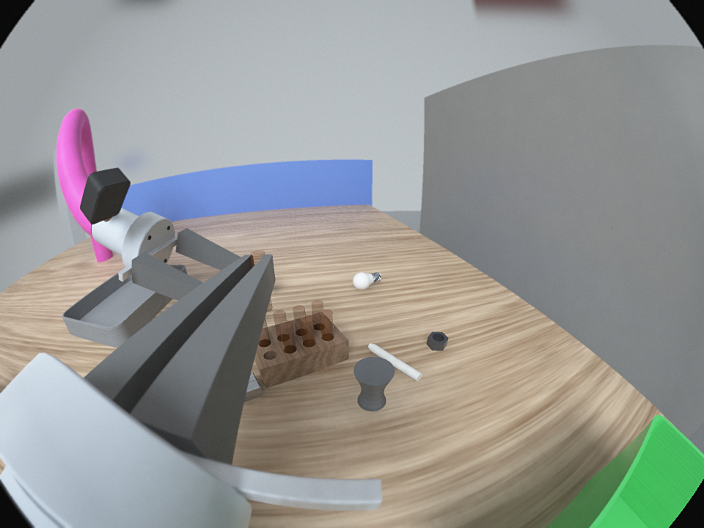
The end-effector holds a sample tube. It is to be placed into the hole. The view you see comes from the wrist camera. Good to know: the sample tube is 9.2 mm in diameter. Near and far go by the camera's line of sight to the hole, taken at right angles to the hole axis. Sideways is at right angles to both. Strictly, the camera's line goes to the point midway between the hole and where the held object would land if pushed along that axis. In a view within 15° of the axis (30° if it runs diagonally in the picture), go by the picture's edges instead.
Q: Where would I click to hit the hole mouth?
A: [270, 355]

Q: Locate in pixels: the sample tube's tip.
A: [266, 309]

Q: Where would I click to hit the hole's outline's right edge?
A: [276, 353]

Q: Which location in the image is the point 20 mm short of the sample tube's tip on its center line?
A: [261, 283]

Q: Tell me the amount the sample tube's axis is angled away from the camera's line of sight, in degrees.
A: 58

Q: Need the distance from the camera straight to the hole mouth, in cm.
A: 18.9 cm

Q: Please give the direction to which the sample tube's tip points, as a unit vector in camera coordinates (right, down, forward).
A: [-0.01, 0.92, 0.39]

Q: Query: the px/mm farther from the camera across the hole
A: 0.9

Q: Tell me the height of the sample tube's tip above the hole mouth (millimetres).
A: 32.1

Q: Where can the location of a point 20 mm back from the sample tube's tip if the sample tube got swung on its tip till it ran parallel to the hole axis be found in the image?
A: [261, 282]

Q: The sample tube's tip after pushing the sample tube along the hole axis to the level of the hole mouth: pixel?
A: [273, 345]

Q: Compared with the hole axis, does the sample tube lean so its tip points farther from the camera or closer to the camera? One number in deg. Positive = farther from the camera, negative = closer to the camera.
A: 1

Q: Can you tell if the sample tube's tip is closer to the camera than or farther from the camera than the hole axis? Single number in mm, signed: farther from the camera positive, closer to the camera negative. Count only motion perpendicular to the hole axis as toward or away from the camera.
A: 10.5
